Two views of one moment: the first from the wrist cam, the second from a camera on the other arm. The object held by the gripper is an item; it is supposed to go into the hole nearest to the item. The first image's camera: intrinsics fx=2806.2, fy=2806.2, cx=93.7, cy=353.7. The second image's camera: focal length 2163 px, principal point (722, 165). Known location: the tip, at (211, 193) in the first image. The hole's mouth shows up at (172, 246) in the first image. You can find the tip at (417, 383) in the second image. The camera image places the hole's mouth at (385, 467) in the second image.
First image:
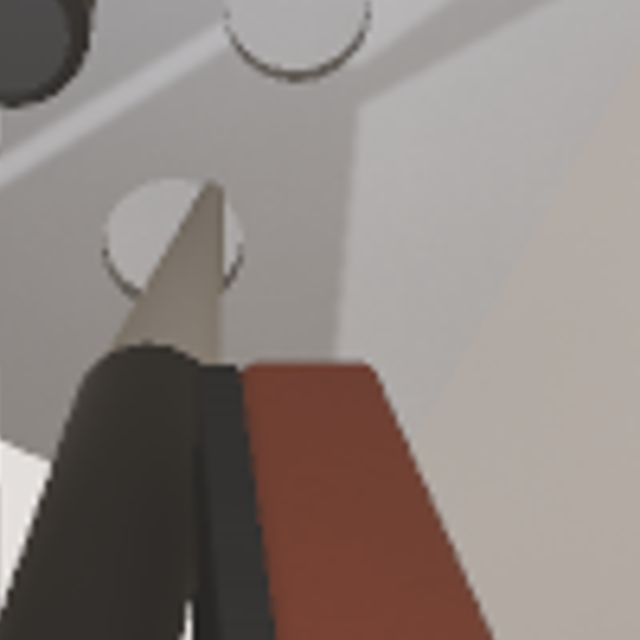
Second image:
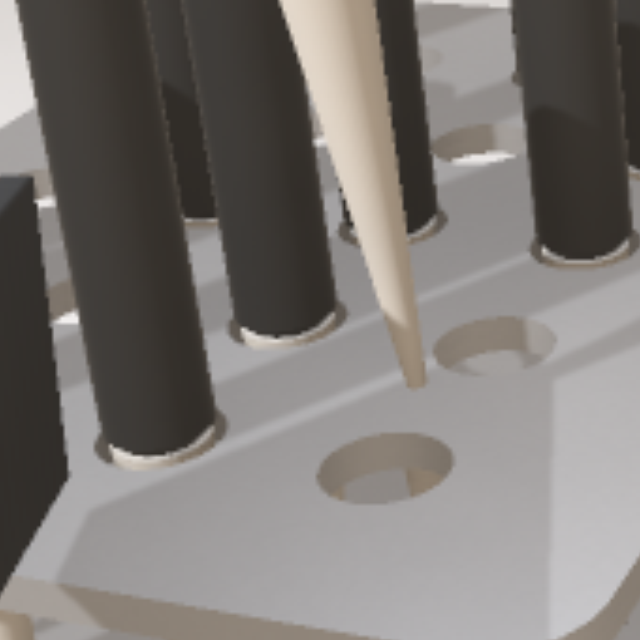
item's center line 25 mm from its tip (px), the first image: (174, 329)
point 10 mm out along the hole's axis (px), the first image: (171, 297)
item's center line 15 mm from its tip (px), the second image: (371, 187)
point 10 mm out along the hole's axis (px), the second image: (367, 336)
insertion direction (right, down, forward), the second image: [0.06, 0.91, 0.40]
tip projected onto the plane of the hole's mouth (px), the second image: (422, 427)
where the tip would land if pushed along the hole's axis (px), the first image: (211, 177)

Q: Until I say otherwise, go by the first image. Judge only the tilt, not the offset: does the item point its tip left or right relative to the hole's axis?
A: right

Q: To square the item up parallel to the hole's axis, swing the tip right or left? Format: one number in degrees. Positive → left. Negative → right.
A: 5

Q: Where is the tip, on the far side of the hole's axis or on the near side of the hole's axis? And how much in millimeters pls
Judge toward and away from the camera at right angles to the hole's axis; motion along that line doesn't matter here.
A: 4.7 mm to the near side

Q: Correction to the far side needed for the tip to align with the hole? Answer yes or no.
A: yes

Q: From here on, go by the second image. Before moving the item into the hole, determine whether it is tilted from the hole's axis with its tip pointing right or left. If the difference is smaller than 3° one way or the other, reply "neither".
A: right

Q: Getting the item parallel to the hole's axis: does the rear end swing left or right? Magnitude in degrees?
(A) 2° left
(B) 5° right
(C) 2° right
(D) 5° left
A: B
